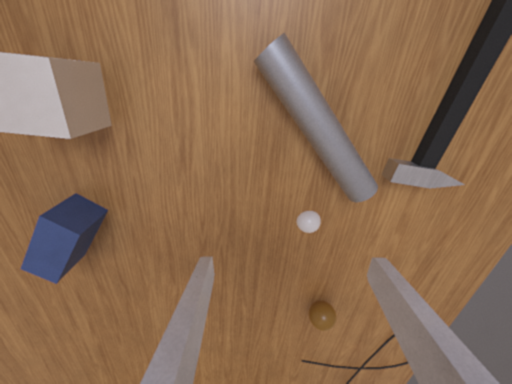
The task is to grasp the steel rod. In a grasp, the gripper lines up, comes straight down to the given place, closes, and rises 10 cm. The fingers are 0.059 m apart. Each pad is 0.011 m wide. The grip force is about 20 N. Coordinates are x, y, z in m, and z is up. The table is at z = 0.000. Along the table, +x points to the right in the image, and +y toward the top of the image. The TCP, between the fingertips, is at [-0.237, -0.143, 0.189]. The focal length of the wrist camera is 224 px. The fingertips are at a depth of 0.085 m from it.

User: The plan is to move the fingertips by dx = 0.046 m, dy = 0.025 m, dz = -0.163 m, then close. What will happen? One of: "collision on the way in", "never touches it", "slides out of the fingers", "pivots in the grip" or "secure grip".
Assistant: slides out of the fingers

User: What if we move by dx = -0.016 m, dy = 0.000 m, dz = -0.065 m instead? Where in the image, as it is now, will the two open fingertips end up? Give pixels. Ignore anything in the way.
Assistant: [206, 189] and [298, 189]
